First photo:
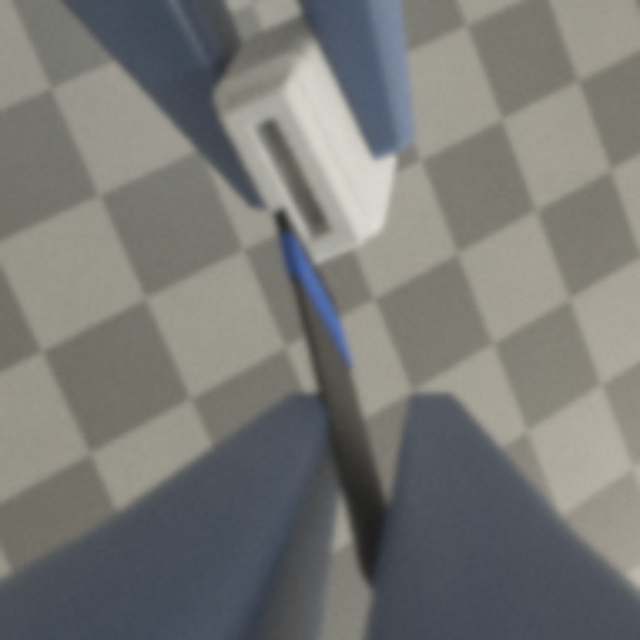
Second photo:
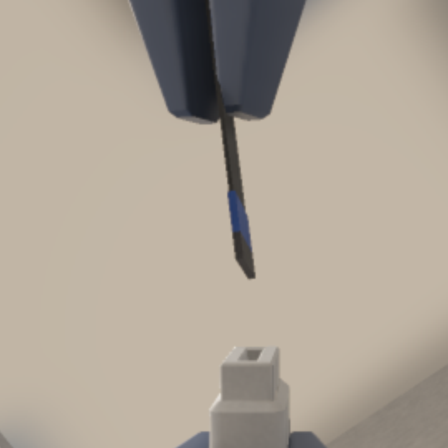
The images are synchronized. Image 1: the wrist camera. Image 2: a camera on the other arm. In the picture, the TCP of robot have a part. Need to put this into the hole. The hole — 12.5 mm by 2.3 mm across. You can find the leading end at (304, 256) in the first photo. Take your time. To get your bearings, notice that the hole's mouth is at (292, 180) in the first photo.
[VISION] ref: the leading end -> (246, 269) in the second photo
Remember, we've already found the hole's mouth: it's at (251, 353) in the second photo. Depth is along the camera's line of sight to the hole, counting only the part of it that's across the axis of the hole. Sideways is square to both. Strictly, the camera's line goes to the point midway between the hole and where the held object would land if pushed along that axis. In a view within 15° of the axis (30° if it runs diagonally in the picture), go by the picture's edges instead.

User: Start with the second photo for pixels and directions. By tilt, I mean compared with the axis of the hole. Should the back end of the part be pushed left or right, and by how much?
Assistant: Right, 6.0°

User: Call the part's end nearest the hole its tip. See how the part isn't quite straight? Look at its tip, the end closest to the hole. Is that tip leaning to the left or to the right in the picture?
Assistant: Right

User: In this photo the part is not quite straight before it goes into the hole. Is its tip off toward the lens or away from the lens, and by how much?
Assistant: Toward the lens, 17.9°

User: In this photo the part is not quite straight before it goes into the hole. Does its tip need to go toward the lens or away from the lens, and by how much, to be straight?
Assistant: Away from the lens, 17.9°

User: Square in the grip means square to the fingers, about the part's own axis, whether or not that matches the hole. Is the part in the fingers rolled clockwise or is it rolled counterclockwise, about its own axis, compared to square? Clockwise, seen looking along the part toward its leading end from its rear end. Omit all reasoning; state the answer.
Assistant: Counterclockwise

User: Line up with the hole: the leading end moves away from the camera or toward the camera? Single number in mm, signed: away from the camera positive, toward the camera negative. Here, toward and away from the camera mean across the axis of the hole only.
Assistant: -3.8

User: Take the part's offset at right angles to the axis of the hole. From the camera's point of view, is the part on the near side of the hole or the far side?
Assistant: The far side.

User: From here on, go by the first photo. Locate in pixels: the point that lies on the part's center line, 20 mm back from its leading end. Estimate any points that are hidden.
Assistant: (340, 398)

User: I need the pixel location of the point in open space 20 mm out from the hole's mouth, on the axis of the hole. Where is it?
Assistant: (262, 258)

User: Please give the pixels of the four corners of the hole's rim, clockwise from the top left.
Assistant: (251, 127), (273, 117), (332, 231), (310, 240)

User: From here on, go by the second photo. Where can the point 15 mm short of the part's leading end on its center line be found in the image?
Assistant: (234, 173)

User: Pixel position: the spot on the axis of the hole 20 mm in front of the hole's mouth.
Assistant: (249, 212)

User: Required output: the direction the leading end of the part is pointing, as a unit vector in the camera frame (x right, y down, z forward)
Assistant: [0.13, 0.97, -0.19]

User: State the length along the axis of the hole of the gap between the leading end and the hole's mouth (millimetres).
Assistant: 11.9 mm

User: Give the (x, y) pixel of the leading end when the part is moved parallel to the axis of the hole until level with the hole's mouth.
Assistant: (247, 350)

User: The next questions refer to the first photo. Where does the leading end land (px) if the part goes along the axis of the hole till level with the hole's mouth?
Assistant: (318, 210)
